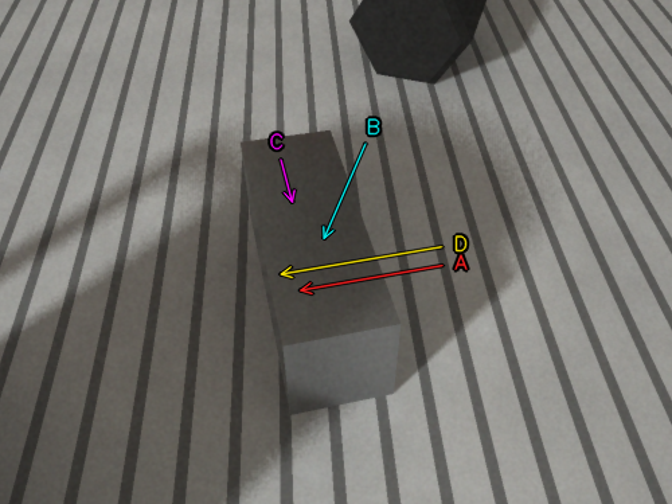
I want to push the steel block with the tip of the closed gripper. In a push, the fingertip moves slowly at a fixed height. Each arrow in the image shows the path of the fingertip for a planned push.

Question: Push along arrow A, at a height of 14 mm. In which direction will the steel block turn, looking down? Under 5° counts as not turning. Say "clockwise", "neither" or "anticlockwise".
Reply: clockwise
